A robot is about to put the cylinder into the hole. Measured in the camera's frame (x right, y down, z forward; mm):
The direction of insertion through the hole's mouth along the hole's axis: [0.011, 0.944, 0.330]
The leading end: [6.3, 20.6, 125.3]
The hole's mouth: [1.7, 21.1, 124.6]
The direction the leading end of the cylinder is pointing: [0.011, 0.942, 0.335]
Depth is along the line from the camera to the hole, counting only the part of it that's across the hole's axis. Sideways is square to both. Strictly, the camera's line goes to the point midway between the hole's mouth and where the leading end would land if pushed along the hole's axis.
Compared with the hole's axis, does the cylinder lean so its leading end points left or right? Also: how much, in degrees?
0 degrees

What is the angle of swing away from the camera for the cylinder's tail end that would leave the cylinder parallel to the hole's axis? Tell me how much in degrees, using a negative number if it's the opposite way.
0

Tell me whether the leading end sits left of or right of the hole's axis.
right

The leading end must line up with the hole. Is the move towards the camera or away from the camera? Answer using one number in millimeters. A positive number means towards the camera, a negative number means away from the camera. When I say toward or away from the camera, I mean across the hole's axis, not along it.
+1
